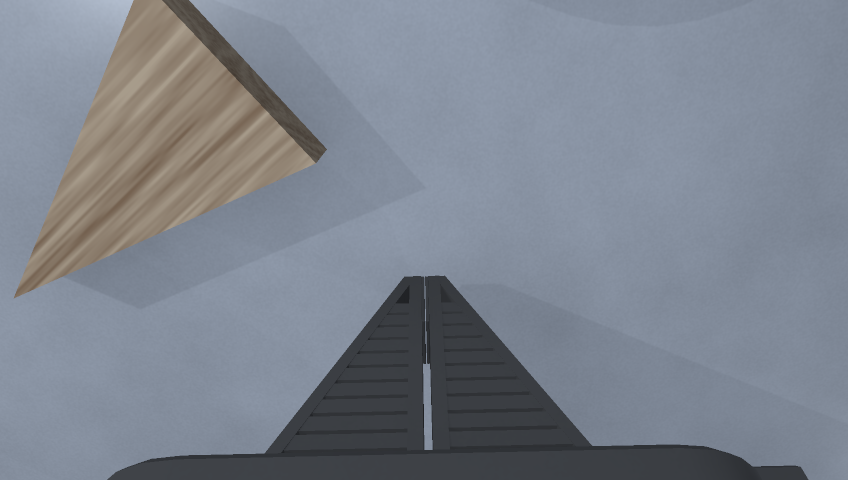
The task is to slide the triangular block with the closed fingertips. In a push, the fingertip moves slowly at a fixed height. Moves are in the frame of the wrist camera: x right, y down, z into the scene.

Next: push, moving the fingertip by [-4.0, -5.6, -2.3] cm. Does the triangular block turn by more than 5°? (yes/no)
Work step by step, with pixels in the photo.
The push goes from [425, 298] to [233, 44].
In the photo, it goes mostly up.
The center of mass is at [167, 152].
The push's line passes right of the center of mass.
Pushing up, right of the center of mass, turns it counterclockwise.
Answer: yes

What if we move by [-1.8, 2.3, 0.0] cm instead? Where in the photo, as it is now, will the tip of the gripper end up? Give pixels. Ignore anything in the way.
[356, 390]
